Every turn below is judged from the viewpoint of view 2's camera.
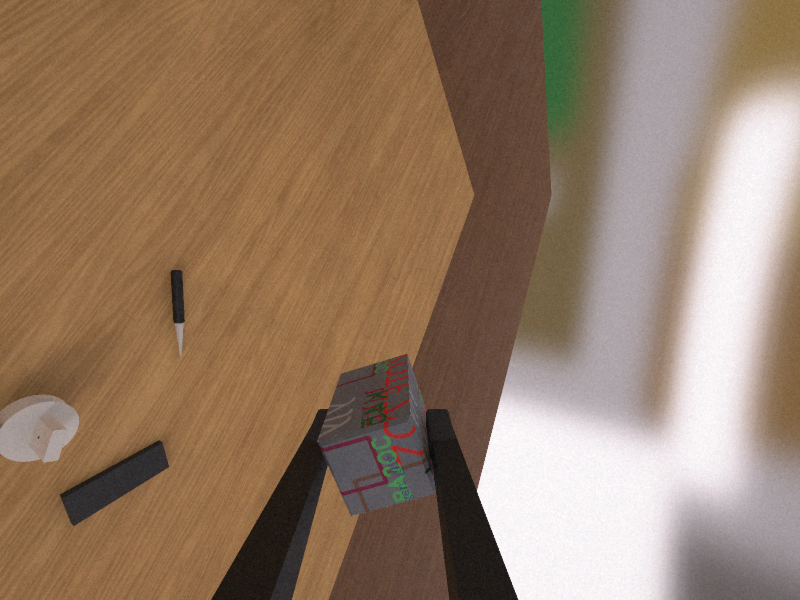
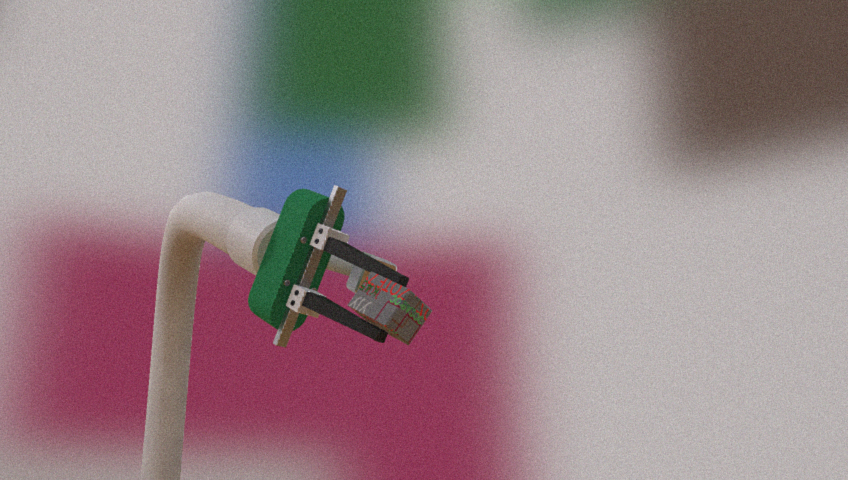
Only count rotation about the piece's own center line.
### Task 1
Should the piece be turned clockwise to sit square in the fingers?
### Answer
No
